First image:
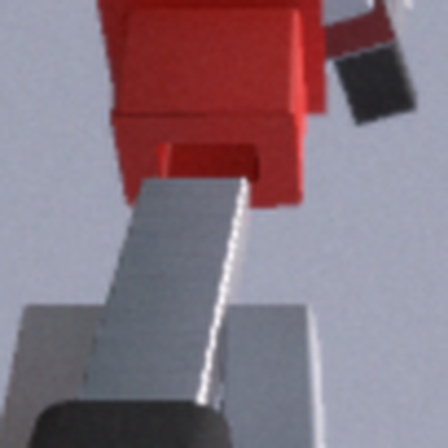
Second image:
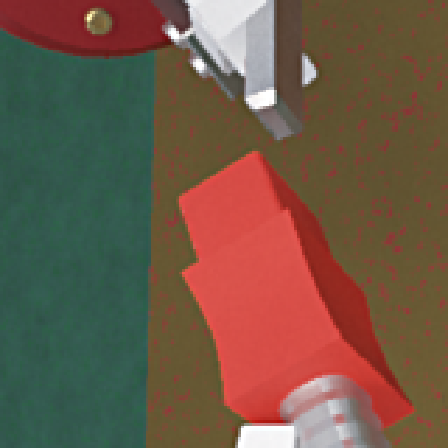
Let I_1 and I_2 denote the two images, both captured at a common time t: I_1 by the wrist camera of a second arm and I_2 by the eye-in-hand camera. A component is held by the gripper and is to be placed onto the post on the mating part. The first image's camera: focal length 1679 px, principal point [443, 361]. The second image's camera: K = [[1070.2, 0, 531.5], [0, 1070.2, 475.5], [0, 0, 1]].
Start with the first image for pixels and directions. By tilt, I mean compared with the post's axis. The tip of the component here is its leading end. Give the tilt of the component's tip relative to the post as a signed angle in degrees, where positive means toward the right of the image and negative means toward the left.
+6.5°
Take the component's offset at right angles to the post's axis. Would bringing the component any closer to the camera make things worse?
No
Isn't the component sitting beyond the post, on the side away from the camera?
Yes
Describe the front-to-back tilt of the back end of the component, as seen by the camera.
Leaning toward the camera
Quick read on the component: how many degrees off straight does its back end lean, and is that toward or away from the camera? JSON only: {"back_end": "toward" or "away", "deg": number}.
{"back_end": "toward", "deg": 16.0}
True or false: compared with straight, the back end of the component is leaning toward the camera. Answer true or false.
true
